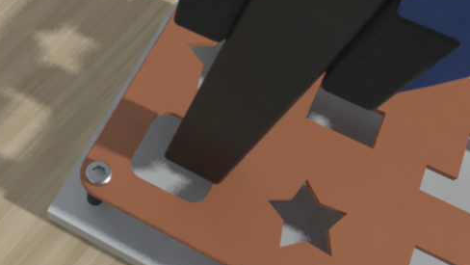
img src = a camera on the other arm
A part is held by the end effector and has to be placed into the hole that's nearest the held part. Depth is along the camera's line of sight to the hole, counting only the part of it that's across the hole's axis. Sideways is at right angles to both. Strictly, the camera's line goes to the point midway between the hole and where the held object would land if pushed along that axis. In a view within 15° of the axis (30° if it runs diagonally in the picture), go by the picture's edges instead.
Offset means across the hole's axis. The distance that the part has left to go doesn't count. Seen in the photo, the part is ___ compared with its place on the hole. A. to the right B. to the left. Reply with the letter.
A
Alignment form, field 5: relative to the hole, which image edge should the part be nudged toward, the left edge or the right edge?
Left edge
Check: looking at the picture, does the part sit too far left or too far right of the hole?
Too far right
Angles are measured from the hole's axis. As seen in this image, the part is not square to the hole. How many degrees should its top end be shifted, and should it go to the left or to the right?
2 degrees, to the left
